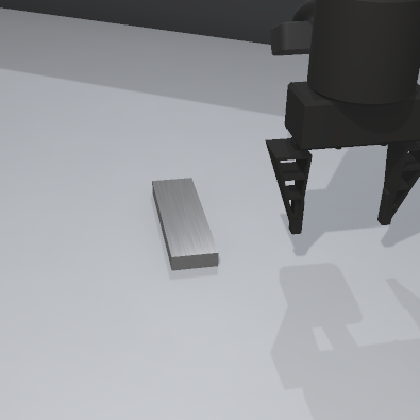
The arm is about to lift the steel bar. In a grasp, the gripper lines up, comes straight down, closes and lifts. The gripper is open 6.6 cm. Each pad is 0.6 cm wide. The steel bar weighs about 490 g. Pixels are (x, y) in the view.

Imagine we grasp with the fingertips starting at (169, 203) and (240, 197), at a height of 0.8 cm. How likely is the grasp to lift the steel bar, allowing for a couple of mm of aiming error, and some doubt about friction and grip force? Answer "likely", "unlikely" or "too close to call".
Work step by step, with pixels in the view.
Way in: a finger hits the steel bar at (162, 202).
Answer: unlikely
